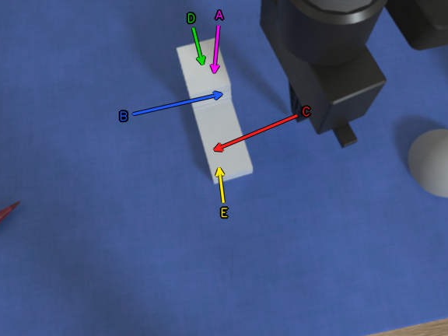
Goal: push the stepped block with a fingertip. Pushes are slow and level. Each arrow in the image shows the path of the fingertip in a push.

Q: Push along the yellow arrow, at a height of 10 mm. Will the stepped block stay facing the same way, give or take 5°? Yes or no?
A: Yes
